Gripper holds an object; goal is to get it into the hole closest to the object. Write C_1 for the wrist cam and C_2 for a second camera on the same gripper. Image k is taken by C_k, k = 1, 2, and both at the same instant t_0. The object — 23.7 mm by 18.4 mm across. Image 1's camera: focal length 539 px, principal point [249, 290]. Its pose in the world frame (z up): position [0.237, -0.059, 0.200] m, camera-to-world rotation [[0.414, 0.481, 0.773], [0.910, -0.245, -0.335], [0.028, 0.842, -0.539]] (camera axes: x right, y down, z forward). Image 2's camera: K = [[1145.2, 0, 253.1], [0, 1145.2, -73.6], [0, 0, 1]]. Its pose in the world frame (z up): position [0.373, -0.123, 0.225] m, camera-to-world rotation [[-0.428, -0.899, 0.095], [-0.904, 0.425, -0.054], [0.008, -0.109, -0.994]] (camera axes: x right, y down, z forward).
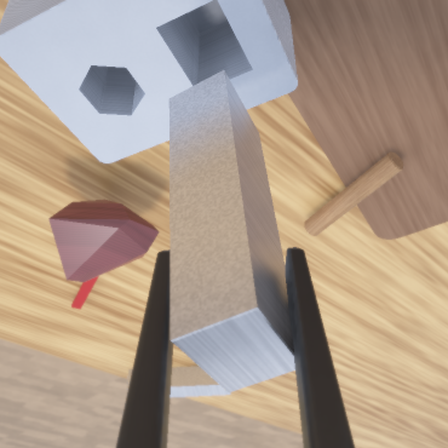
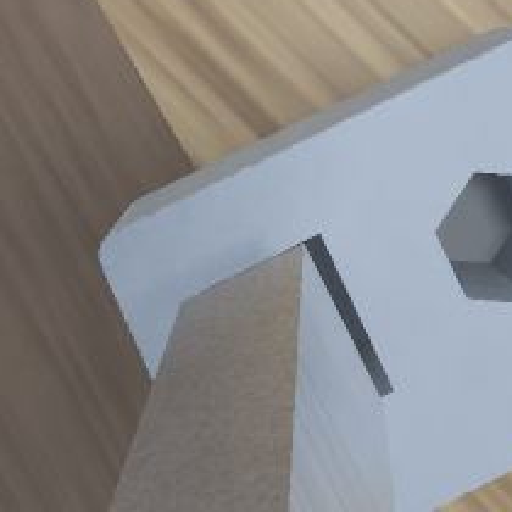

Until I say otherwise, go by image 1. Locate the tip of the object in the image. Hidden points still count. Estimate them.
[215, 115]
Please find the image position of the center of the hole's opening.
[206, 49]
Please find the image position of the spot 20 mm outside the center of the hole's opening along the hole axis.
[205, 89]
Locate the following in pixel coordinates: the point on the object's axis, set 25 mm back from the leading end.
[220, 165]
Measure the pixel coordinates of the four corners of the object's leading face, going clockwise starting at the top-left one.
[169, 98], [224, 69], [258, 132], [208, 156]
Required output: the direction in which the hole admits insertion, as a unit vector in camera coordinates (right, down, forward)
[-0.03, -0.84, 0.54]
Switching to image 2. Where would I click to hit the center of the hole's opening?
[295, 341]
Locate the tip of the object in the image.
[281, 350]
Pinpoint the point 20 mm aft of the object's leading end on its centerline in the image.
[275, 418]
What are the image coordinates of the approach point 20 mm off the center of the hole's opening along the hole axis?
[302, 377]
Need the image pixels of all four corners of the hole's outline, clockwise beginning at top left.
[197, 292], [320, 233], [394, 391], [270, 452]
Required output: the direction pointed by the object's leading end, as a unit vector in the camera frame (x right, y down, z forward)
[0.06, -0.03, 1.00]
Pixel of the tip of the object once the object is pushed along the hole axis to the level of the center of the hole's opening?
[276, 307]
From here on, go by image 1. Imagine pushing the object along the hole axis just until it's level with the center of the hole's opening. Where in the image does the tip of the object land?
[216, 63]
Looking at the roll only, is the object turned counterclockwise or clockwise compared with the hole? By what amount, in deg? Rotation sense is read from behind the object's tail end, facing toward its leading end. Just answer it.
0.9 deg counterclockwise
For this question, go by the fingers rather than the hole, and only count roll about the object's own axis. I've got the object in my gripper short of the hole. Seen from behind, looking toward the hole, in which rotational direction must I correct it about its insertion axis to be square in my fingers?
Clockwise
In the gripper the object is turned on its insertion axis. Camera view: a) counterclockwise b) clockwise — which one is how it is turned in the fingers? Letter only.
a
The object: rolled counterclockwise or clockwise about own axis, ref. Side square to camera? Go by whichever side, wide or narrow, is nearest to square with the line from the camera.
counterclockwise
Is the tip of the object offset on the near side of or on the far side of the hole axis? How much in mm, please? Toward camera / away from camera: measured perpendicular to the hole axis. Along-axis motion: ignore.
5.0 mm to the far side
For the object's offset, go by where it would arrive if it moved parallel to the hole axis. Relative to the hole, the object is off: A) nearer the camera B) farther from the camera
B
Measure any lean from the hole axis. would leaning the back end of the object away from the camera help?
yes
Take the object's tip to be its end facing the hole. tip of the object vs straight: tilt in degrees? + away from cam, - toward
+8.2°
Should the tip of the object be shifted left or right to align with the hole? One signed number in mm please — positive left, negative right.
3.3
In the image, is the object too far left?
No
